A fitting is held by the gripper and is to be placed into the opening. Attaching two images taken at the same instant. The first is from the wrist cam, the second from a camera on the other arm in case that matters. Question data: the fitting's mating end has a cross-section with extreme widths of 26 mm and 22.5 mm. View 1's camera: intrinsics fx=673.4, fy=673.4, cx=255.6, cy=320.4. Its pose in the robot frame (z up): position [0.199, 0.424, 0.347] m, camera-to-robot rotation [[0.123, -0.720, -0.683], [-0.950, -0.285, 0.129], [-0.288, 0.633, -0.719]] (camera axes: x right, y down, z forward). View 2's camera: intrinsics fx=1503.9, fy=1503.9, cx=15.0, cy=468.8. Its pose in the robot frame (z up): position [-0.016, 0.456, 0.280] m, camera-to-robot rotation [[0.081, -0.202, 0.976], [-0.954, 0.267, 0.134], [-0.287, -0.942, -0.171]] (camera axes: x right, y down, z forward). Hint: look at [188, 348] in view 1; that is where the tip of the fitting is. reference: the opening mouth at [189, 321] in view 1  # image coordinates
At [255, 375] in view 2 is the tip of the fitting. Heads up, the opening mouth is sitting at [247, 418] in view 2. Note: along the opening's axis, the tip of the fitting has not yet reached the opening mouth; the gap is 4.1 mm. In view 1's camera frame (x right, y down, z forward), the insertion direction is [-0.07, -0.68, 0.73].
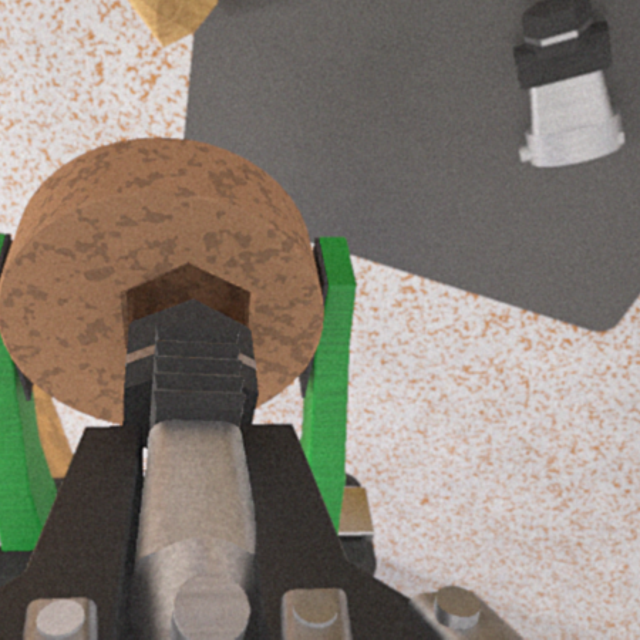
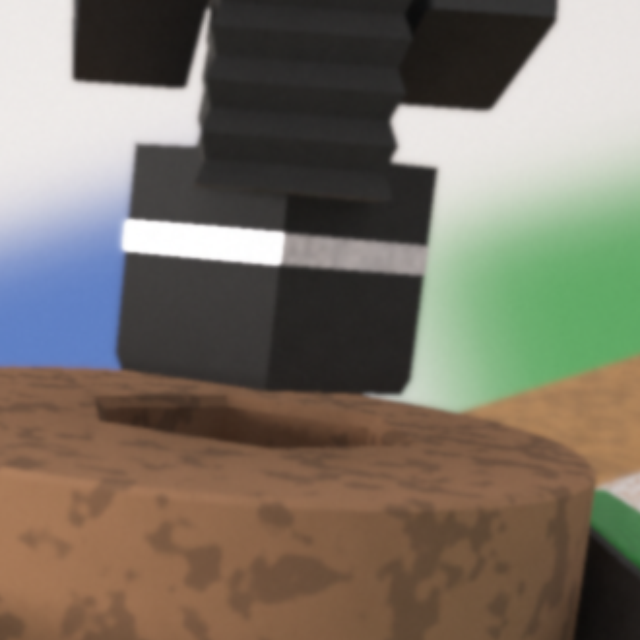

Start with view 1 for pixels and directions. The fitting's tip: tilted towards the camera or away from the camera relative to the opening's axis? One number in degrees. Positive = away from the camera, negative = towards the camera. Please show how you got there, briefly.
If it were straight, the fitting would be seen about 45° from end-on
It's seen about 44° from end-on
Its back end leans 45 - 44 = 1° towards the camera, so its tip points away from the camera
Answer: 1
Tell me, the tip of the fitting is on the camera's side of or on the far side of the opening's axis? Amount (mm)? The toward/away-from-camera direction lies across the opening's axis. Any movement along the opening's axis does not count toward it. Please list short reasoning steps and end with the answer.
View 1: tip at [188, 348], opening at [189, 321]
View 2: tip at [255, 375], opening at [247, 418]
Let g be the gap along the axis, d the offset away from view 1's camera, and s the offset to the right in view 1
s ≈ -0.1 mm
In view 1 it looks 5.2 mm out along the axis: 0.68 g + 0.73 d = 5.2
In view 2 it looks 3.5 mm out along the axis: 0.99 g - 0.14 d + 0.02 s = 3.5
Solving: g = 4.0 mm, d = 3.4 mm
Answer: 3.4 mm to the far side
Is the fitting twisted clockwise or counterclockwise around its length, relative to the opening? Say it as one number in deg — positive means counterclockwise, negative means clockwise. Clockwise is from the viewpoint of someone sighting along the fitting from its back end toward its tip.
-5
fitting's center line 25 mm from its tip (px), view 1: [189, 453]
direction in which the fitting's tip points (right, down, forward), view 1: [-0.08, -0.66, 0.75]
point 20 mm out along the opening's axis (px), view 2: [271, 175]
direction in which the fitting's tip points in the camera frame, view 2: [-0.08, 0.98, 0.16]
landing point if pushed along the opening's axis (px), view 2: [250, 424]
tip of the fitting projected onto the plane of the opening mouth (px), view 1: [188, 333]
